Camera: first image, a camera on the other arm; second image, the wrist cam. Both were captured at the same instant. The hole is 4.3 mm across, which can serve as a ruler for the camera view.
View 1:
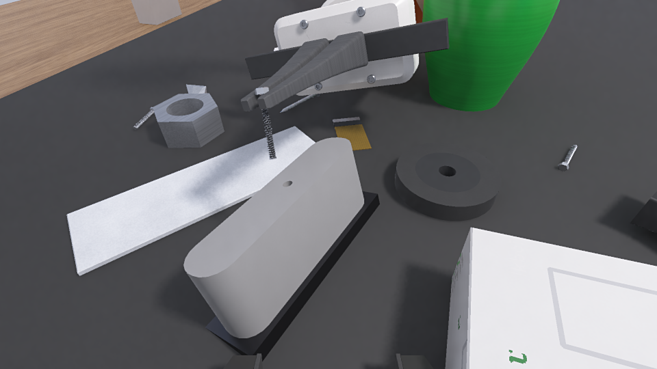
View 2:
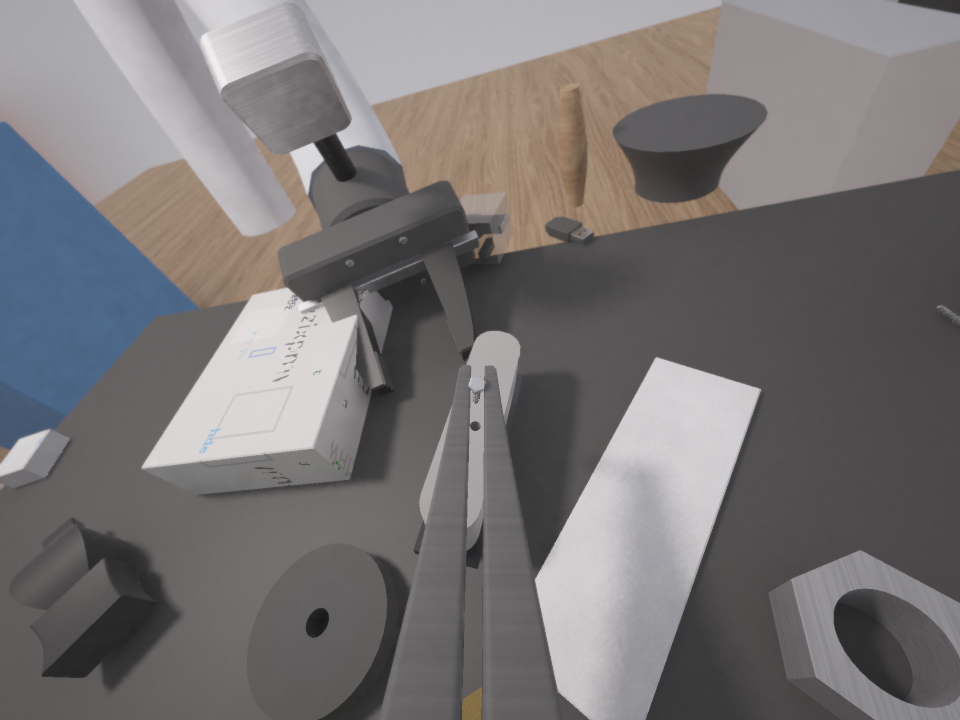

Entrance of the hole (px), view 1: [287, 183]
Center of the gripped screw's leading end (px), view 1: [273, 158]
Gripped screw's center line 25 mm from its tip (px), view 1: [262, 93]
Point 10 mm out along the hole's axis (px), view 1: [280, 163]
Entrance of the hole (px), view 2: [475, 426]
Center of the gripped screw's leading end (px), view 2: [475, 400]
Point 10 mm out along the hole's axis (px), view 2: [475, 413]
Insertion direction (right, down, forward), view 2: [-0.01, 0.61, 0.79]
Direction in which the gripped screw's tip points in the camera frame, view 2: [-0.03, 0.29, 0.96]
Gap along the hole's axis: 14.3 mm
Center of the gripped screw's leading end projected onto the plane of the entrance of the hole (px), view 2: [475, 418]
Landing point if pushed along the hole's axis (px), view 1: [284, 188]
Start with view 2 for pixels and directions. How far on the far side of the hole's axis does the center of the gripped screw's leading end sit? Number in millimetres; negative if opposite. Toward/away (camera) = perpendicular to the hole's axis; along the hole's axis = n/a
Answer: 3.2
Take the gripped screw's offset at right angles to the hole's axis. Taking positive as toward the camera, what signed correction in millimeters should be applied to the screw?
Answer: +3.2 mm
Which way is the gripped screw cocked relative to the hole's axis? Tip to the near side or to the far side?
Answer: Far side
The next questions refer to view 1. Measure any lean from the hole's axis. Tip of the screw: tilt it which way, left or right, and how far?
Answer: 11° to the right
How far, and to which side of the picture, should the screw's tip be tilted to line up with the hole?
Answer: 11° to the right
